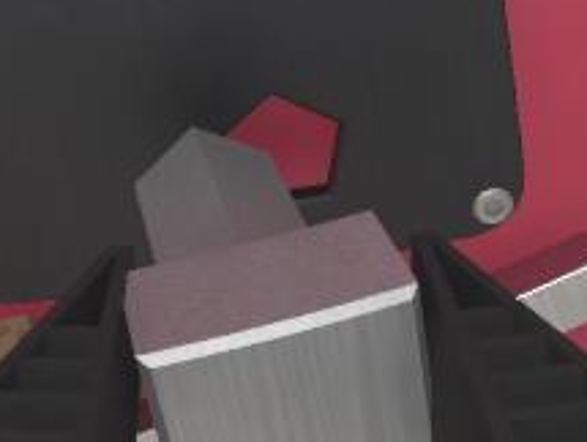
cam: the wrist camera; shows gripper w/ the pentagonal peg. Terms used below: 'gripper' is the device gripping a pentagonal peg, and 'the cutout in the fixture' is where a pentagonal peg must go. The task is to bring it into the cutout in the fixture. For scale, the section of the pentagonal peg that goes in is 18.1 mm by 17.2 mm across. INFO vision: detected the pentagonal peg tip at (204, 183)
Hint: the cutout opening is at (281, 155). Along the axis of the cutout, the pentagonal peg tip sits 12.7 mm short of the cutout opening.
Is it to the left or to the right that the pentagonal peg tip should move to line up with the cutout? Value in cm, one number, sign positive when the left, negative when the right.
-1.1

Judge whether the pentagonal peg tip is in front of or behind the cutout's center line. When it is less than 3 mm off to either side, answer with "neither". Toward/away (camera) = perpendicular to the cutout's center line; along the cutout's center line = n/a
neither

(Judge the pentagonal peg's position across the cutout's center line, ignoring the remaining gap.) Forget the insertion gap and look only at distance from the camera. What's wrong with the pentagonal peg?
Too close to the camera.

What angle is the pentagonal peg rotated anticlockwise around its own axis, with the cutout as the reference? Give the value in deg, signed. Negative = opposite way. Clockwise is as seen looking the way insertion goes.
+0.9

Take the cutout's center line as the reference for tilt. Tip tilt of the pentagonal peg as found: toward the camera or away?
As found, the tip is tilted 3.5° toward the camera.

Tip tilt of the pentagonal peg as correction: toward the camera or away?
As correction, the tip should be tilted 3.5° away from the camera.

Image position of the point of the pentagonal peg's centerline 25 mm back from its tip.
(242, 281)

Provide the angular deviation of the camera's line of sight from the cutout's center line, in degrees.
24.3

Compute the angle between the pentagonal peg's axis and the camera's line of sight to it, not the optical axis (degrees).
30.1

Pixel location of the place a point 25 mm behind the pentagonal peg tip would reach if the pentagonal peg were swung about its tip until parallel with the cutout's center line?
(200, 273)

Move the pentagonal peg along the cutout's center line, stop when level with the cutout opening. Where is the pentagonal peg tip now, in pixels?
(205, 145)

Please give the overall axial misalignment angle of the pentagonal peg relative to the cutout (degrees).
11.3
